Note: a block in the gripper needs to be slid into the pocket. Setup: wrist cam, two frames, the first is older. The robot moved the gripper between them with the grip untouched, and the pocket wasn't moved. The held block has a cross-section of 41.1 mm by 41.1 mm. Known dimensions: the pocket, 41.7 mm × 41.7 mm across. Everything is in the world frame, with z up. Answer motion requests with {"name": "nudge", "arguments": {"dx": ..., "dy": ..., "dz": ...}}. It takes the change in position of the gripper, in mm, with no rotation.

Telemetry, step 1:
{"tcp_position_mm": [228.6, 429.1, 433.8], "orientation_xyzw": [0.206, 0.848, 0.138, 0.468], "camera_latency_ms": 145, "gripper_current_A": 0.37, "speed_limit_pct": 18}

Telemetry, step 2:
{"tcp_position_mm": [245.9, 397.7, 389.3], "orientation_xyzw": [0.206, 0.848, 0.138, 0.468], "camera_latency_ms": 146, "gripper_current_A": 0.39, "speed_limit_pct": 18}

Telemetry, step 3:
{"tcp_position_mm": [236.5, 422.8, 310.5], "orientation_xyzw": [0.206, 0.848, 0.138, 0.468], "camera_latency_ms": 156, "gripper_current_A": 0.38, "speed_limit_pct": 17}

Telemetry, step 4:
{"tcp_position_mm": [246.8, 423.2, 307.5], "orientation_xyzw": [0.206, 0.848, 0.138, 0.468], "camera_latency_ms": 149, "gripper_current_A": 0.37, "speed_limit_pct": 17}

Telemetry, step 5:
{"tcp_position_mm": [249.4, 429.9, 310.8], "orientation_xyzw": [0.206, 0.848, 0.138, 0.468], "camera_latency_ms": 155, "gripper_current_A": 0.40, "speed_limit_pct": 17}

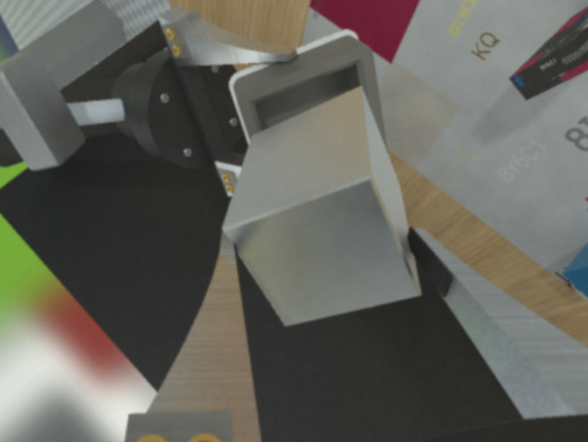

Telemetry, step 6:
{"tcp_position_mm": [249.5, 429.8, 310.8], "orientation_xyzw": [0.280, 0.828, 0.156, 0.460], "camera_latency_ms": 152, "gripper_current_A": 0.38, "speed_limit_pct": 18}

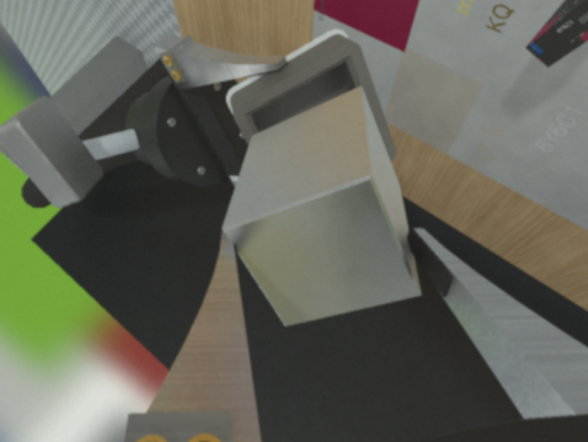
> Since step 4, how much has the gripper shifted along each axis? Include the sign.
[2.7, 6.6, 3.3]
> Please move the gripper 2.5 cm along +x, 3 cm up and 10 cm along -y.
{"name": "nudge", "arguments": {"dx": 25.0, "dy": -100.0, "dz": 30.0}}
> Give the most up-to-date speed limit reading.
18%
